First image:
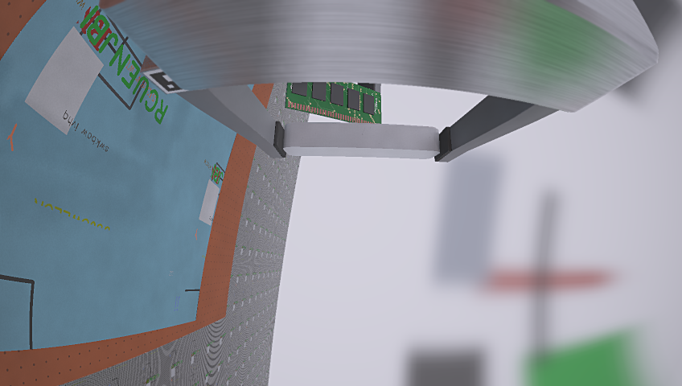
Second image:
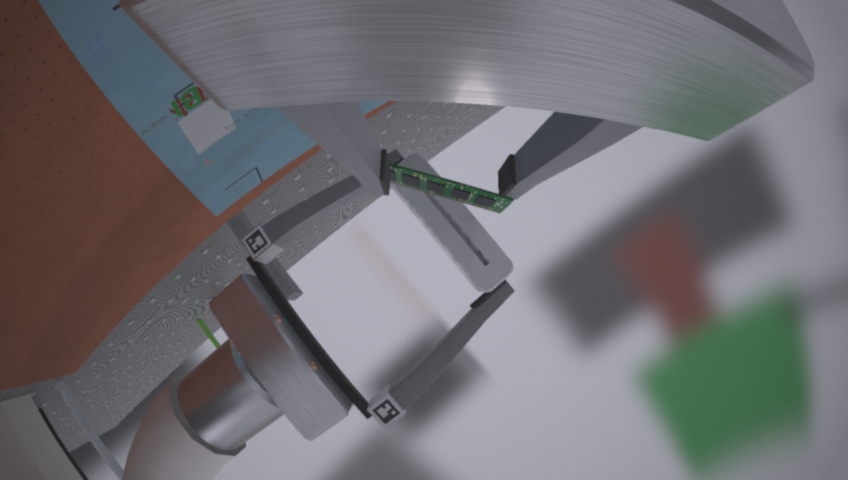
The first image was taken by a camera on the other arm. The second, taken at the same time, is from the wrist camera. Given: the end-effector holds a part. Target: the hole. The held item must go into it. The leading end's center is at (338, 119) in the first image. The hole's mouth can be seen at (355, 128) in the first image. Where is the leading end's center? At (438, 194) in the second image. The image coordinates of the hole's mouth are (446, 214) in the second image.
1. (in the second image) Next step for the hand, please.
Turn the part 35° clockwise, as seen from its back end. Move the part 4.9 mm right and 10.6 mm down in the image. Then slide it straight in.

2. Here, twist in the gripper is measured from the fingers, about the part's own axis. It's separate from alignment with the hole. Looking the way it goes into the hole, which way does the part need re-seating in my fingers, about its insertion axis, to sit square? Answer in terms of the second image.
Counterclockwise

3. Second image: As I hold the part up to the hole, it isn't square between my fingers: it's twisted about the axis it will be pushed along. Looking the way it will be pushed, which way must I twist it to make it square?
Counterclockwise
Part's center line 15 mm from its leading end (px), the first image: (338, 99)
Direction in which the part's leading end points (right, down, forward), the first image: [-0.02, 1.00, -0.07]
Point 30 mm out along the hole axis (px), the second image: (450, 202)
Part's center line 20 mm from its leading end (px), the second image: (441, 185)
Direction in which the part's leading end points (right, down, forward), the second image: [-0.02, 0.14, 0.99]
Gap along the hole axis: 7.2 mm
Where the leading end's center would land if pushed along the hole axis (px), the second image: (438, 197)
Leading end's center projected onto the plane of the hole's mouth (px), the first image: (338, 129)
